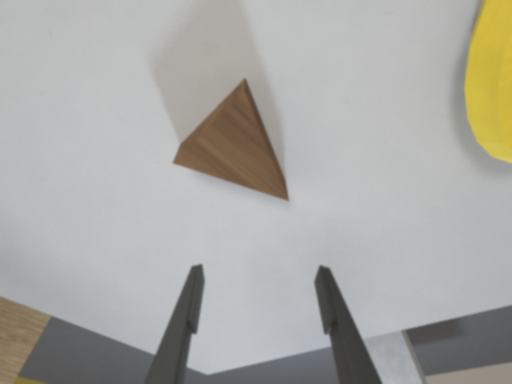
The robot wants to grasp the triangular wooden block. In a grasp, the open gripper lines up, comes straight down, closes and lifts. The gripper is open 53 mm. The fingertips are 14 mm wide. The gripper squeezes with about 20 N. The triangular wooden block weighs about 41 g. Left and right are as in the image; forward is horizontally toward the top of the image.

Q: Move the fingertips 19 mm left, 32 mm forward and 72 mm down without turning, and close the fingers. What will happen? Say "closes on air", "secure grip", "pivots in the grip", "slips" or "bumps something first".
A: closes on air
